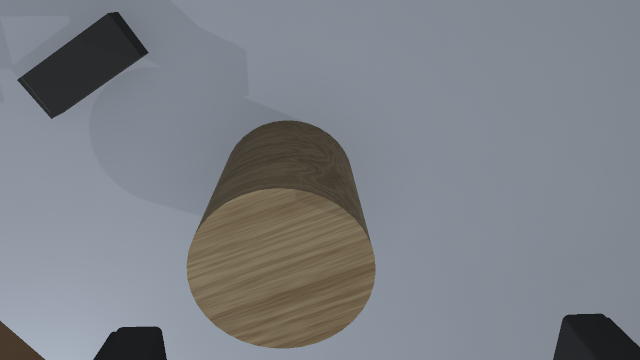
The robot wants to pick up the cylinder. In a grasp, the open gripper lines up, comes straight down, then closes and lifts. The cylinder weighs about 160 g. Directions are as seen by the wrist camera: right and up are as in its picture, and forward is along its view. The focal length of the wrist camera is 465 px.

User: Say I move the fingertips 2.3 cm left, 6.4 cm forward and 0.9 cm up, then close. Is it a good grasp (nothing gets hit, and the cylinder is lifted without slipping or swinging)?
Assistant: Yes

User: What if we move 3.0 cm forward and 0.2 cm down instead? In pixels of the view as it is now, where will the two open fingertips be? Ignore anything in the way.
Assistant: (202, 330) and (504, 321)
